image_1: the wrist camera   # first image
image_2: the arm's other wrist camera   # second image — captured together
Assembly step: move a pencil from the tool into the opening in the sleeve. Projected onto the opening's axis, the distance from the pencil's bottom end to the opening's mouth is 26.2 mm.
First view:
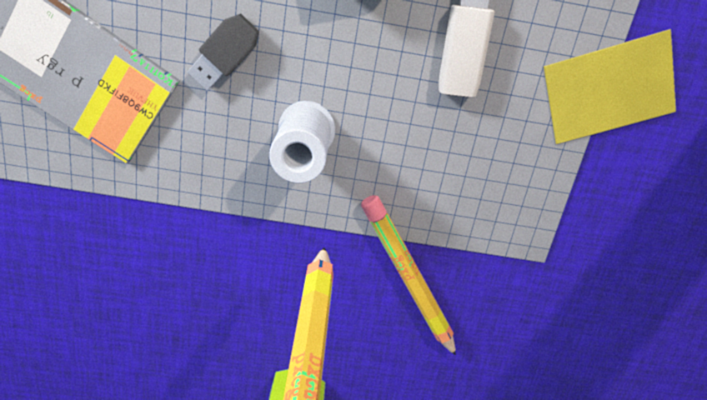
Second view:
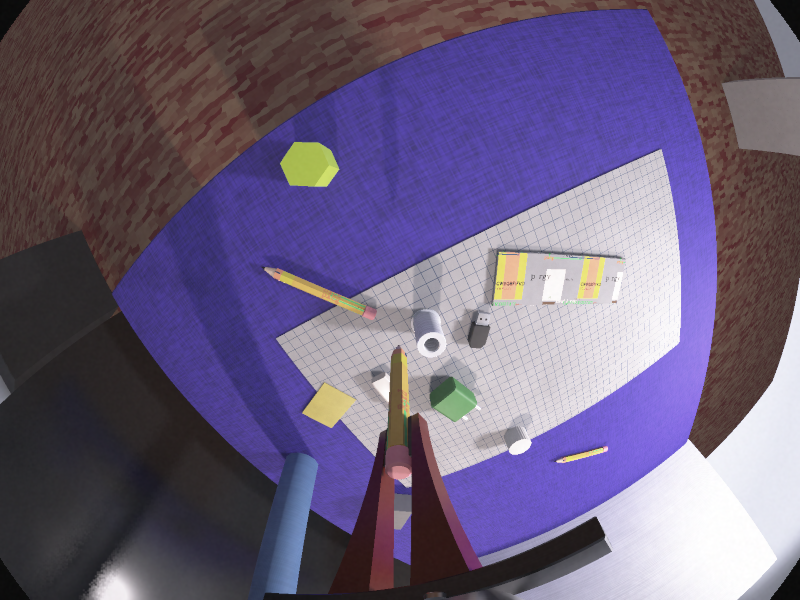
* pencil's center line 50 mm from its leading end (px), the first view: (310, 338)
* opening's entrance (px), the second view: (431, 345)

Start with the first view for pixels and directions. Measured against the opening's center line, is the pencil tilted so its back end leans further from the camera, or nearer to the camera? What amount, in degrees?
further, 5°

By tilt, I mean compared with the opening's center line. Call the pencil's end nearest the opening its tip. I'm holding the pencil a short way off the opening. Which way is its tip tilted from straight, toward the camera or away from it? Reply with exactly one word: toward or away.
toward
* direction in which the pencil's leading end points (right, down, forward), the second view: [0.00, -0.29, 0.96]
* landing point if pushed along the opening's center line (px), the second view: (397, 328)

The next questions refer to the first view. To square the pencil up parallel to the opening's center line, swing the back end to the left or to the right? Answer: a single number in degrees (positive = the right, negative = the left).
0
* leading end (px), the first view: (324, 248)
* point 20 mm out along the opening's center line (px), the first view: (292, 174)
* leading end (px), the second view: (398, 345)
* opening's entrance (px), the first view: (297, 157)

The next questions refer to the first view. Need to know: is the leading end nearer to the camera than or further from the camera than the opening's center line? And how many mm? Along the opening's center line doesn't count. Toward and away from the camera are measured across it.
further, 25.4 mm

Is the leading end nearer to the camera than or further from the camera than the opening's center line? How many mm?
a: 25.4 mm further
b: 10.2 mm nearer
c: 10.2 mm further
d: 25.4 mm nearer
a
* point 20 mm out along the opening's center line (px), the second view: (435, 358)
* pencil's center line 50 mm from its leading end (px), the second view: (398, 385)
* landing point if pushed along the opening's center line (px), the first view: (327, 219)
